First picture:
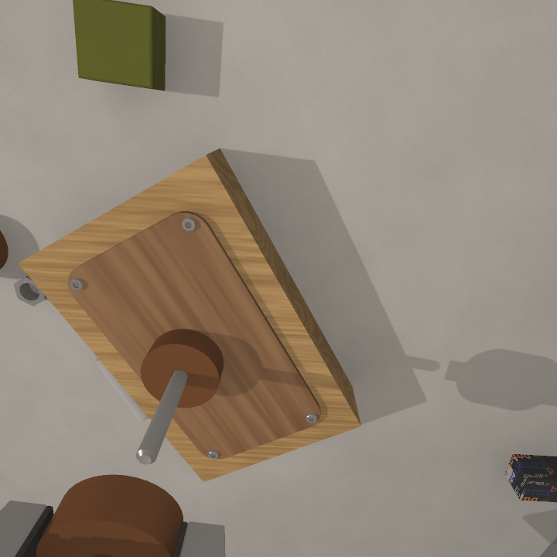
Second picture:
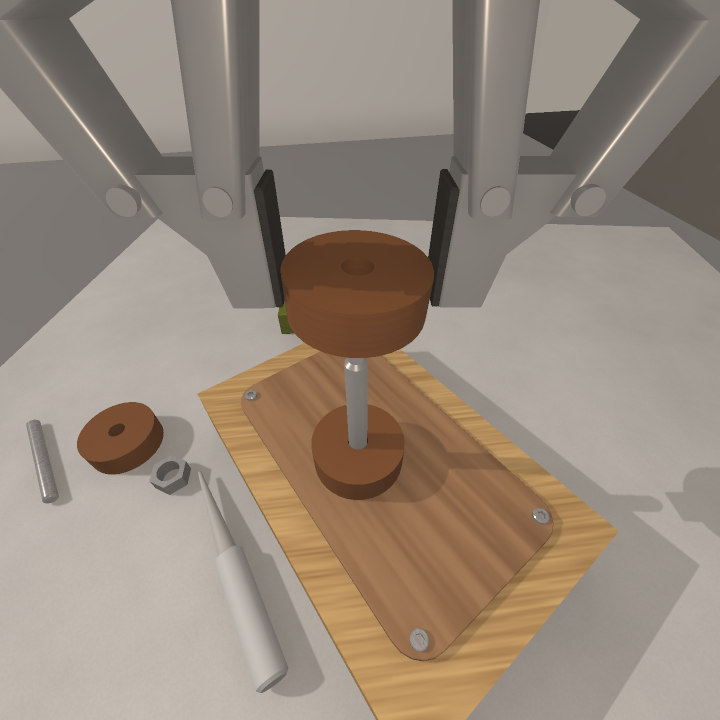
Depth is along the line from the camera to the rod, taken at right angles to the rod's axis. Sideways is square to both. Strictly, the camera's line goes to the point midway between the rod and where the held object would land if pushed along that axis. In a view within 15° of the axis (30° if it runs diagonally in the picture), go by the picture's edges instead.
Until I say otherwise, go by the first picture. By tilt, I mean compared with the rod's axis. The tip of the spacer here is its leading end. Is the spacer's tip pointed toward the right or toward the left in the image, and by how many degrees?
Toward the left, 2°

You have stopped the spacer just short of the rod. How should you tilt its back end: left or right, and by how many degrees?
Left, 2°

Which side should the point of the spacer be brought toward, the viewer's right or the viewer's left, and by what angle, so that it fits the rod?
The viewer's right, 2°
